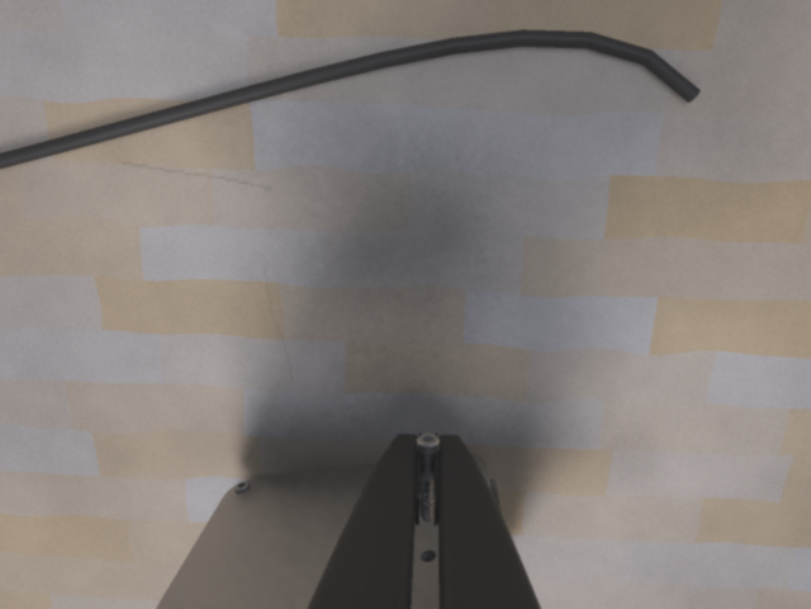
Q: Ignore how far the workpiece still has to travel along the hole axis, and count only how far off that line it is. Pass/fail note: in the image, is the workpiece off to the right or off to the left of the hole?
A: Off to the right
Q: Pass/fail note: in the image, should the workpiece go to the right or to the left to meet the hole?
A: To the left
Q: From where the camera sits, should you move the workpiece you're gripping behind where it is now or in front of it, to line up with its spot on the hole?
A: Behind
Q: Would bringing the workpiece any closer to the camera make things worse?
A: Yes
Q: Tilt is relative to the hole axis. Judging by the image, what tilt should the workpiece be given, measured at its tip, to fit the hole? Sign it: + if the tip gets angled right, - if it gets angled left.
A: 9.2°
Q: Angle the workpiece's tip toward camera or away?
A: toward
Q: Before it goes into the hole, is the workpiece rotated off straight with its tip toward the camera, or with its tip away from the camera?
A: It's rotated with its tip away from the camera.
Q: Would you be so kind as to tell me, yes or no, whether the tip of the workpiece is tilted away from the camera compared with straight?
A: Yes
